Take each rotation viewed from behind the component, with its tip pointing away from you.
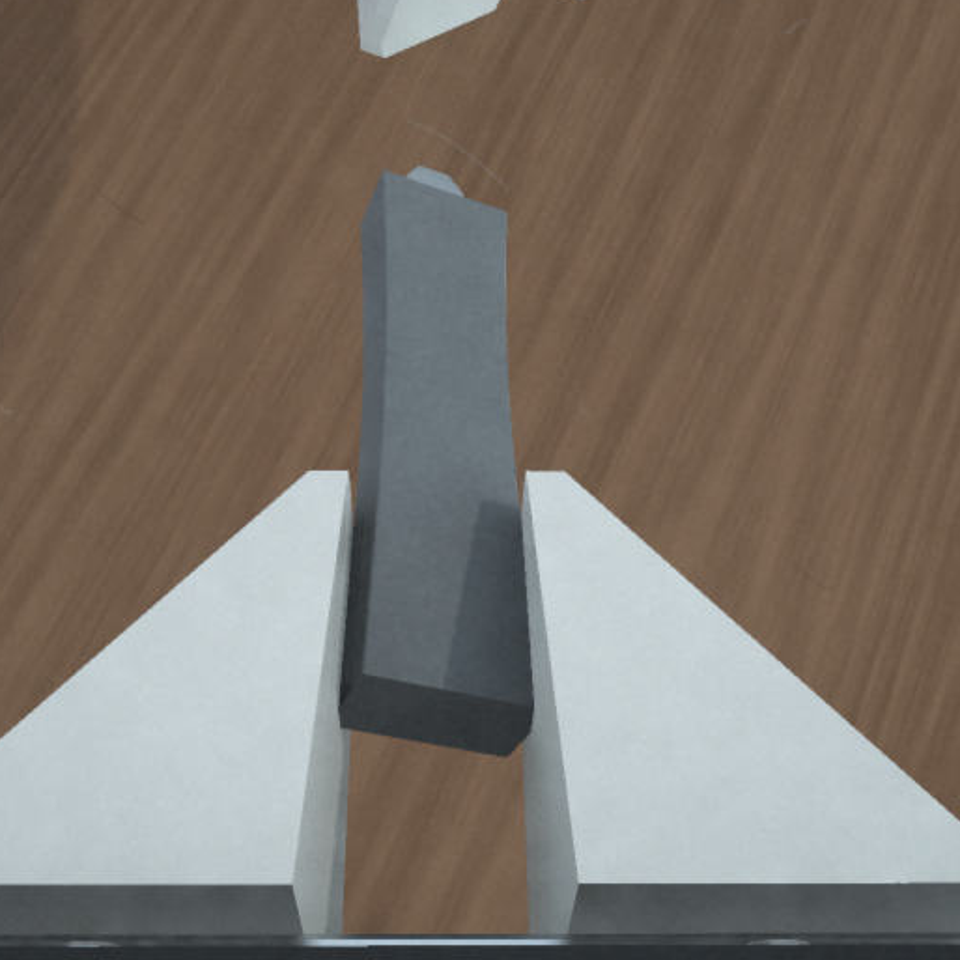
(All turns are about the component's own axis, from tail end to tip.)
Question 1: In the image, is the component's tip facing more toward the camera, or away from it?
Away
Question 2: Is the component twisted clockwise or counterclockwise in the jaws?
Clockwise
